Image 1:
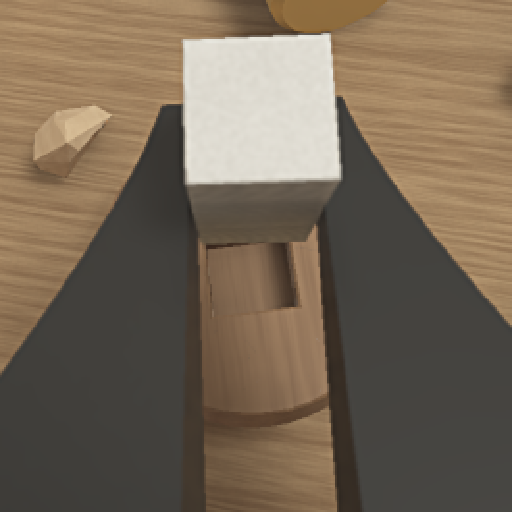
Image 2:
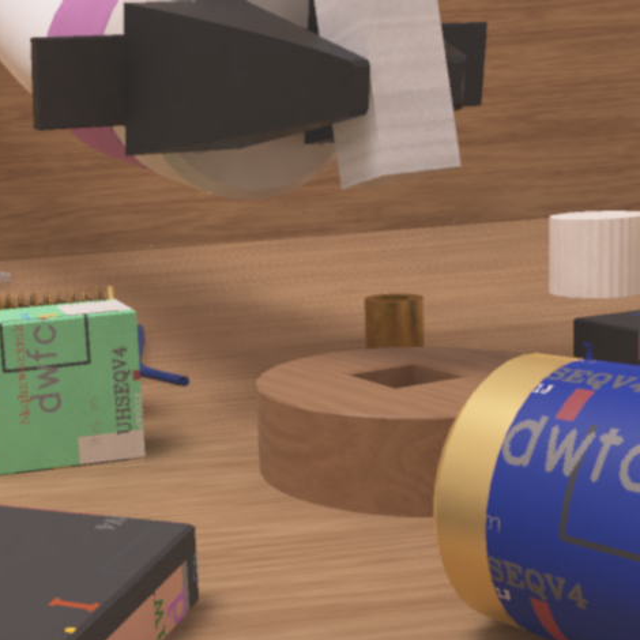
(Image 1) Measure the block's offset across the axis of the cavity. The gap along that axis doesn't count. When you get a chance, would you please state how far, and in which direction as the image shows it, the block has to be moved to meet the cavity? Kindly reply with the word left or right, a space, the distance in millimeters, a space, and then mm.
left 1 mm
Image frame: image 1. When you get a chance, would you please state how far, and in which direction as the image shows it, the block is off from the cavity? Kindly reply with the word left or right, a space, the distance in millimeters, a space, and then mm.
right 1 mm
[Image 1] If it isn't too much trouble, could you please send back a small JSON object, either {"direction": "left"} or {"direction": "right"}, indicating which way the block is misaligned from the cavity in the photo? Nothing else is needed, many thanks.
{"direction": "right"}
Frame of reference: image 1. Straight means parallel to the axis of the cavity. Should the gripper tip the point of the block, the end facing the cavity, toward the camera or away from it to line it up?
Toward the camera
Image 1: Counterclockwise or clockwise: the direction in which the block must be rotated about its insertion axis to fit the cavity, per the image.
counterclockwise
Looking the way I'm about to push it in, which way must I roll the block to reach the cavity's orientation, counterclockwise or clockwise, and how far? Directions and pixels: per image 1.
Counterclockwise, 5°.
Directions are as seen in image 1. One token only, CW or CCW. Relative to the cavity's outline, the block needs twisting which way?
CCW
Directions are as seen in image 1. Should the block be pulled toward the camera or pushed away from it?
pulled
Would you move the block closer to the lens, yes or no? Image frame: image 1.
Yes
